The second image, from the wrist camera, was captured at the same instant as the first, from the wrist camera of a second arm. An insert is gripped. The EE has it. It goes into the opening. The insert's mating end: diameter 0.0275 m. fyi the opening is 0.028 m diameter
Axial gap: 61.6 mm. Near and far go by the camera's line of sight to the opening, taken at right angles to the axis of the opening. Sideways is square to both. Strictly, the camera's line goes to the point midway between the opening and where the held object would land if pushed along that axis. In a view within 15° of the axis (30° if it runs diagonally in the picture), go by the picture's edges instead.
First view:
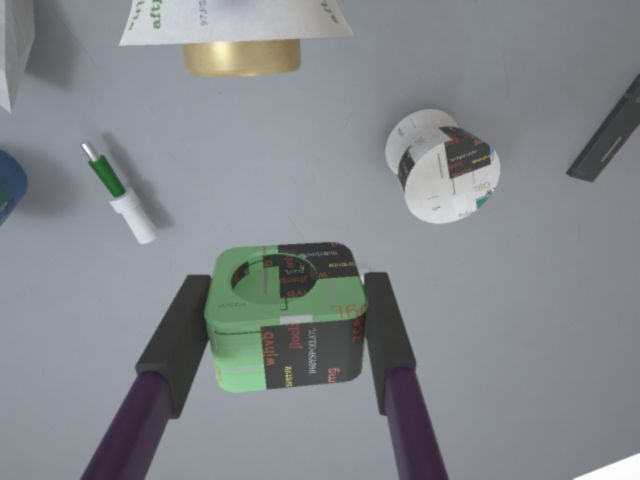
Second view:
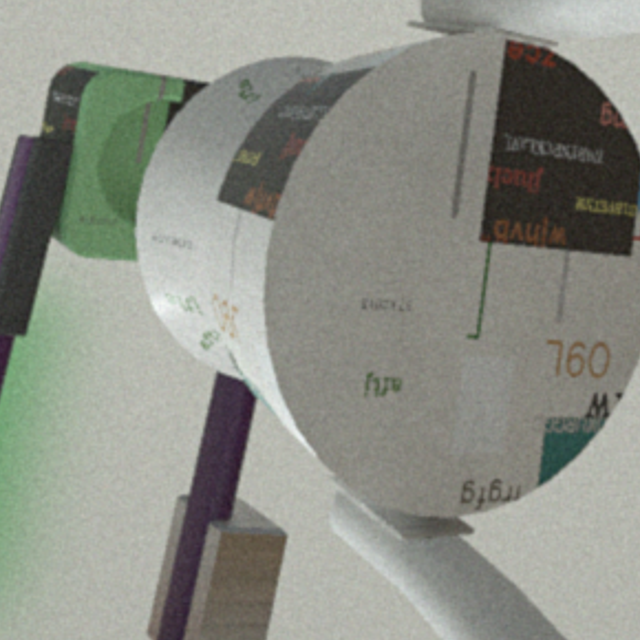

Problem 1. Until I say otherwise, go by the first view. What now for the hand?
Swing the insert's rear end 3.1° closer to the camera, pivoting on its leading end. Shift the insert 3.5 mm right. Then guide it straight in.
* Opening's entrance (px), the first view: [274, 274]
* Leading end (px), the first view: [245, 71]
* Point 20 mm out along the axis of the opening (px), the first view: [270, 220]
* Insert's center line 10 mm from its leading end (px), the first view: [240, 25]
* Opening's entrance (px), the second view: [164, 163]
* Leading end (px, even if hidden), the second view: [275, 213]
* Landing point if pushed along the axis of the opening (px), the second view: [148, 163]
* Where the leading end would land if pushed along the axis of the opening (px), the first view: [263, 275]
